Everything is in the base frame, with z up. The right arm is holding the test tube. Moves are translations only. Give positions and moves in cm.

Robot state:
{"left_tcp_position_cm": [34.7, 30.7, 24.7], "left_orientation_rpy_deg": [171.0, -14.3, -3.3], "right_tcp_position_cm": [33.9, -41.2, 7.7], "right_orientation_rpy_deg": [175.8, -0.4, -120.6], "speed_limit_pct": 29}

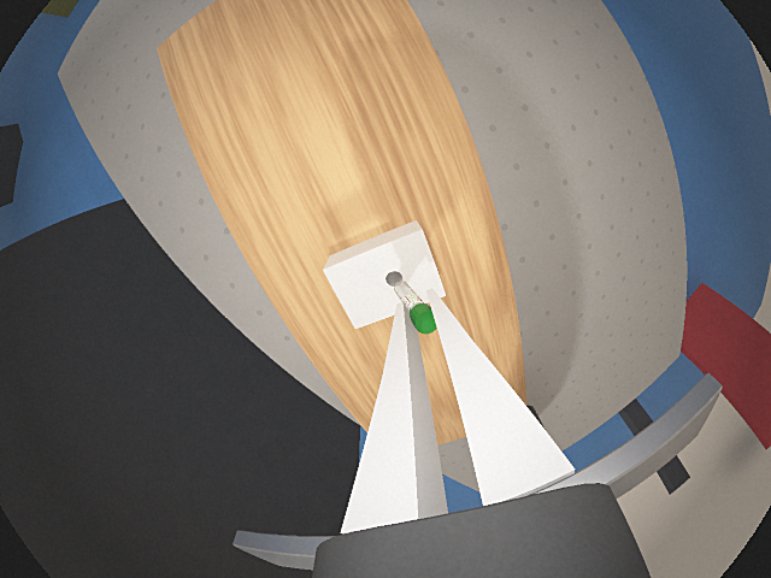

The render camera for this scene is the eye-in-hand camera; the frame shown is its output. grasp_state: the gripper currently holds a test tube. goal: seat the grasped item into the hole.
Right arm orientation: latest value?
[175.8, -0.4, -120.6]

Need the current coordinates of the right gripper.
[33.9, -41.2, 7.7]

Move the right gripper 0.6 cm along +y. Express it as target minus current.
[0.0, 0.6, 0.0]
